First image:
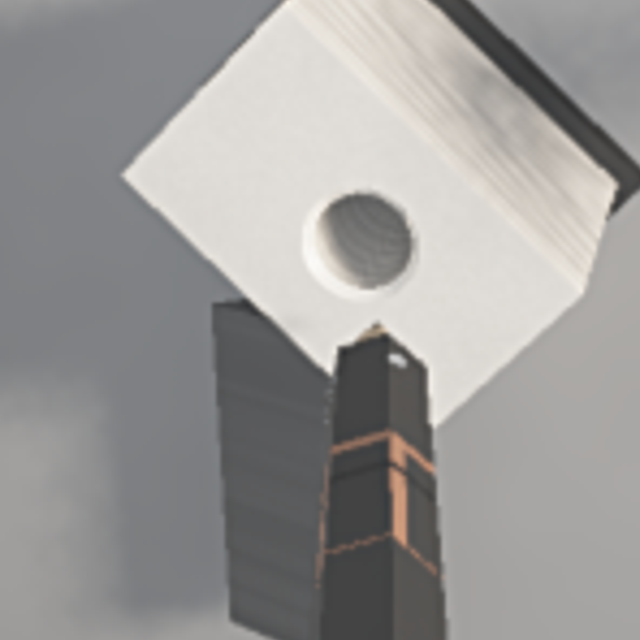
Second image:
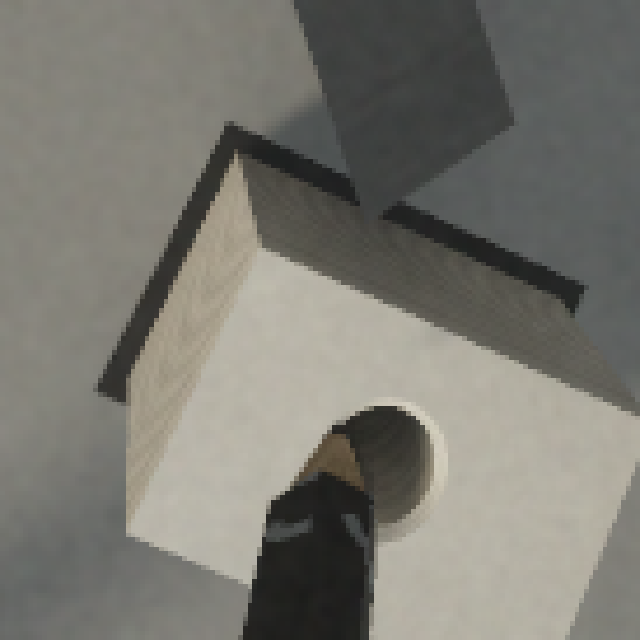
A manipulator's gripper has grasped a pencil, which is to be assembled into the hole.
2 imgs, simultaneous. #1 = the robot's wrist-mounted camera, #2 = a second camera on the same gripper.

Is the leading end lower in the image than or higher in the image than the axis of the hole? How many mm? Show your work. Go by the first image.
Leading end at (376, 327), hole at (360, 245)
Gap along the axis ≈ 4.1 mm
Pushed straight in, it lands at (386, 310)
Its miss has a component of 63.1 px toward the bottom of the picture
Scale that way ≈ 9.64 px/mm
Offset = 63.1 / 9.64 = 6.5 mm
Answer: 6.5 mm lower
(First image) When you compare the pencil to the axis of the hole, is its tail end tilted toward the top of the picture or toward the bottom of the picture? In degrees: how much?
4 degrees up
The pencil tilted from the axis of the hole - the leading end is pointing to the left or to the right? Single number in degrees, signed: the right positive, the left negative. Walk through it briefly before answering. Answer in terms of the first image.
Leading end at (376, 327)
50 mm back along its center line: (376, 582)
If it were straight, that would be at (205, 619)
The difference has a component of 166.9 px to the right
At about 14.54 px/mm, that's 166.9 / 14.54 = 11.5 mm
Its tail end leans asin(11.5 / 50) = 13° that way, so its leading end points to the left
Answer: -13
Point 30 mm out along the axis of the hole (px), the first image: (270, 375)
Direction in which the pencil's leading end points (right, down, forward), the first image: [-0.02, -0.20, 0.98]
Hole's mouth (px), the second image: (381, 470)
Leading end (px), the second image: (338, 427)
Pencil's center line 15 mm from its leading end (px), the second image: (321, 539)
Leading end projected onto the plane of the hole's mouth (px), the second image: (332, 407)
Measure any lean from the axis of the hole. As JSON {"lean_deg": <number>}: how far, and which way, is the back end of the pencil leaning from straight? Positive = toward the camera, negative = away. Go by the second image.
{"lean_deg": -4}
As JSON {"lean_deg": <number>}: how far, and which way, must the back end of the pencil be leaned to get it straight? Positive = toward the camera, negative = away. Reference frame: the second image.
{"lean_deg": 4}
